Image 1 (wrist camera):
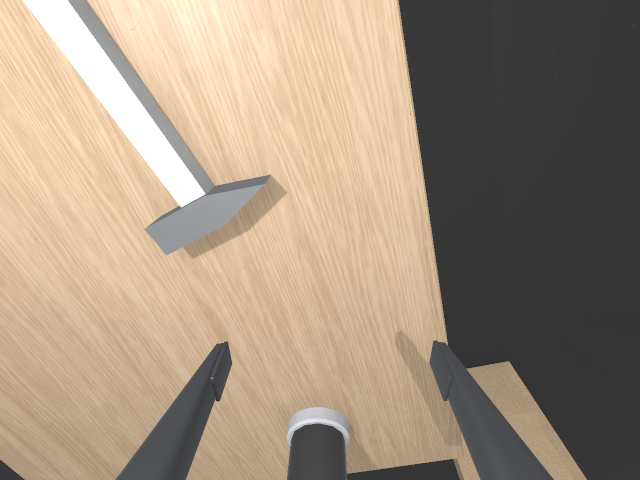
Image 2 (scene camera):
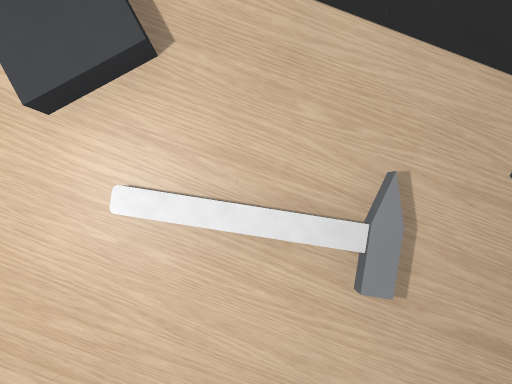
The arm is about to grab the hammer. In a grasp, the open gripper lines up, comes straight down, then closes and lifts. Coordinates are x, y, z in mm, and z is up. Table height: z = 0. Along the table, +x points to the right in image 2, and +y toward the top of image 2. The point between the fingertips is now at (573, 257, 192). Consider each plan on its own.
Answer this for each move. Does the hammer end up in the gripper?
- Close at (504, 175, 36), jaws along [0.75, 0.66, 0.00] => No.
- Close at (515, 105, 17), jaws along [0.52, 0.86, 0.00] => No.
